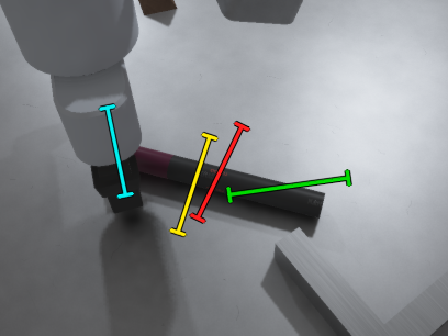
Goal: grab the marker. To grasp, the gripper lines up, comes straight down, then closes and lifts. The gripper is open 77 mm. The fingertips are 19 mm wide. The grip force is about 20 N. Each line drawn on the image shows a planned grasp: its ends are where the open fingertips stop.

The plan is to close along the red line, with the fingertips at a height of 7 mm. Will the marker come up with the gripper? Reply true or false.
true
